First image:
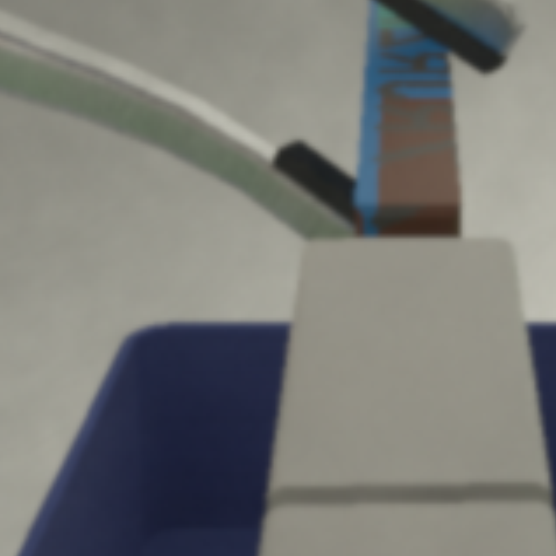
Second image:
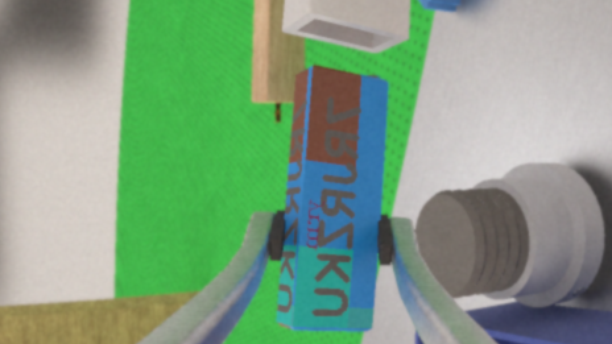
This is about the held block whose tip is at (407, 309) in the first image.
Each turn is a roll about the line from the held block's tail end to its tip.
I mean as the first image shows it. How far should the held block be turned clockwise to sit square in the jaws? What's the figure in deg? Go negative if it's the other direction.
27
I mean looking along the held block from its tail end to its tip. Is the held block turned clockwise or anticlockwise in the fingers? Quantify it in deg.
27° clockwise
